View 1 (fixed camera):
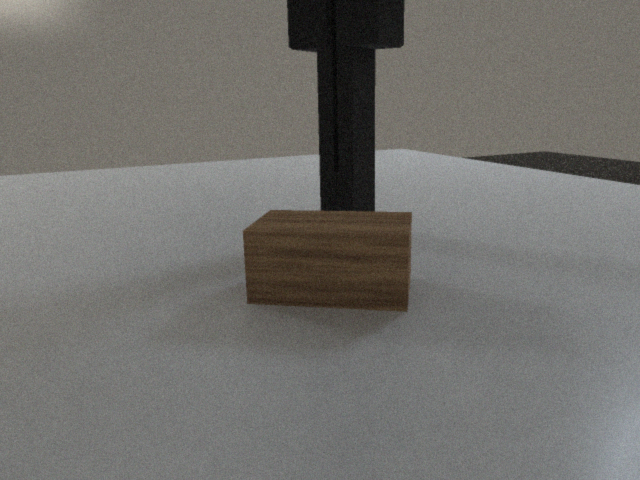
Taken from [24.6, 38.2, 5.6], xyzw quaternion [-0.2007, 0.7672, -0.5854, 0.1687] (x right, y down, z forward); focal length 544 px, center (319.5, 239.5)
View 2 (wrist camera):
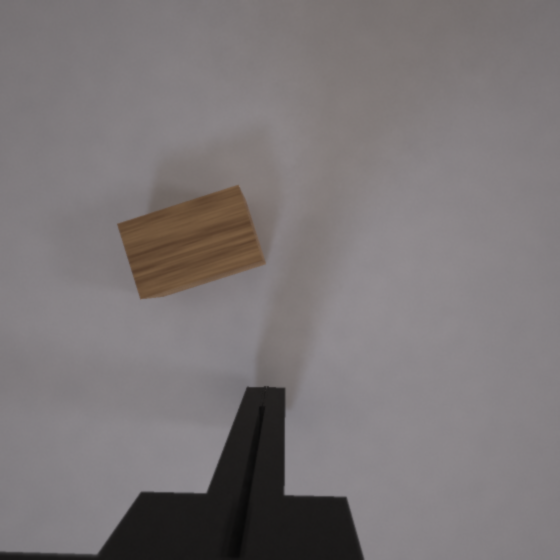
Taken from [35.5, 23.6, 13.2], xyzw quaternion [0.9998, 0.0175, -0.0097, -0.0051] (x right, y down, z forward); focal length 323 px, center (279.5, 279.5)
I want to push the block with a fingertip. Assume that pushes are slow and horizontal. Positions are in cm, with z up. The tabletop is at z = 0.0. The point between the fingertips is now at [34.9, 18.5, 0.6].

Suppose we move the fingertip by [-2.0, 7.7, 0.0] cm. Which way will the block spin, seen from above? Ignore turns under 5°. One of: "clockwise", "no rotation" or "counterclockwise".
counterclockwise

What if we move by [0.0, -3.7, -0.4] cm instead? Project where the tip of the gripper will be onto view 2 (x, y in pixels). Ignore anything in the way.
[263, 502]

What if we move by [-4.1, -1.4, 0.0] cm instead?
[159, 443]

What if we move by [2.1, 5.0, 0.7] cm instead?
[325, 285]

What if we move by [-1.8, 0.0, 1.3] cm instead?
[212, 425]

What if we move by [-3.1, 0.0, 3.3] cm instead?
[151, 453]
